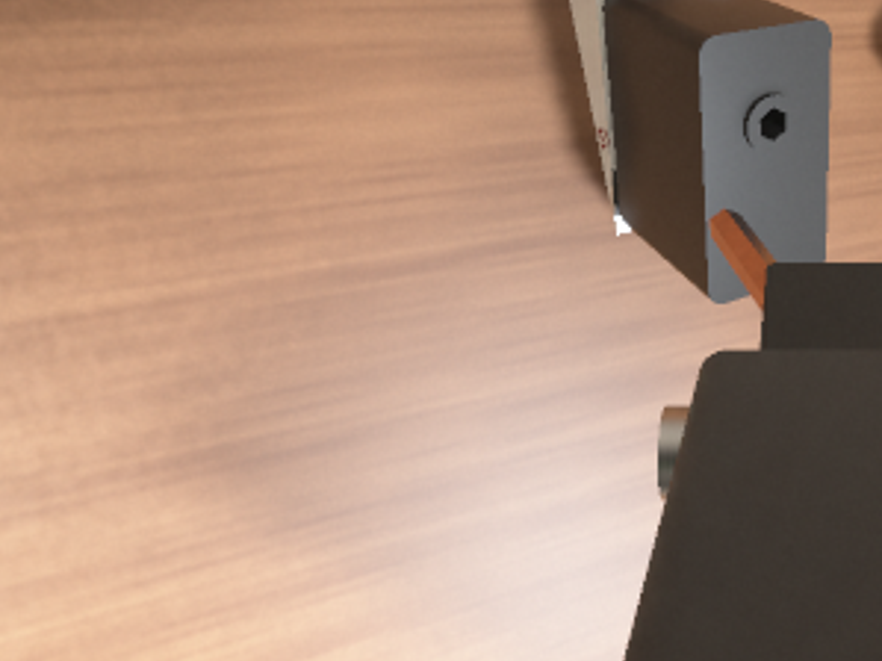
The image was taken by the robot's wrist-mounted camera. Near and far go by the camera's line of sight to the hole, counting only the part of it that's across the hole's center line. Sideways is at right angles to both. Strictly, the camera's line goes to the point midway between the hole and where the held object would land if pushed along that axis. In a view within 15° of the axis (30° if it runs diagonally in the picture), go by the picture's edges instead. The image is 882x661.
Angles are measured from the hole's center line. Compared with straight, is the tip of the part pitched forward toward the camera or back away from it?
The tip is pitched back away from the camera.
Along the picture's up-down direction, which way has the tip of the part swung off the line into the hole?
Upward
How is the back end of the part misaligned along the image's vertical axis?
Tilted down
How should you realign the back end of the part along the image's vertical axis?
Tilt it up
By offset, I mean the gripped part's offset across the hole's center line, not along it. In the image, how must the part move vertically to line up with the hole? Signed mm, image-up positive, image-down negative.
+15.3 mm
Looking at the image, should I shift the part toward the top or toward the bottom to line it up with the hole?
Shift it toward the top of the image.
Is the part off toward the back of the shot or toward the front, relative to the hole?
Toward the front
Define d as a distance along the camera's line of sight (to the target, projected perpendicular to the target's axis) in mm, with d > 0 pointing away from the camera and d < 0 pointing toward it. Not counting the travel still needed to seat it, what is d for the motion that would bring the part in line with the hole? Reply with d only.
12.7
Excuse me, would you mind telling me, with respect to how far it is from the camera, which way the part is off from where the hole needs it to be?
Too near the camera
